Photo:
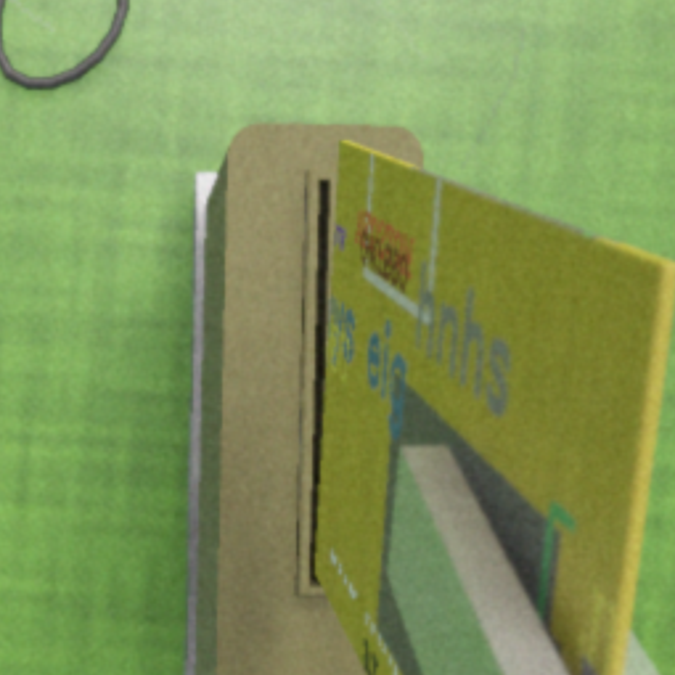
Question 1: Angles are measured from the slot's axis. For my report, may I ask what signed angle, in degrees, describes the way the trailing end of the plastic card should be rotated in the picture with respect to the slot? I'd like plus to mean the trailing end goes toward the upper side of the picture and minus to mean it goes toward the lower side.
+16°
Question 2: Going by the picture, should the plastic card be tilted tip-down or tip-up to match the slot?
tip-down
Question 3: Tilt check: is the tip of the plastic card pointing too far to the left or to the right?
left
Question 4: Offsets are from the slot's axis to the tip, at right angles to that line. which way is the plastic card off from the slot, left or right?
left
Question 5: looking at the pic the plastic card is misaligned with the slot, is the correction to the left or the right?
to the right
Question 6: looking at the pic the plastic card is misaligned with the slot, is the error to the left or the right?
to the left
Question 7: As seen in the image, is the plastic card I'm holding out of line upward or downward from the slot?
upward
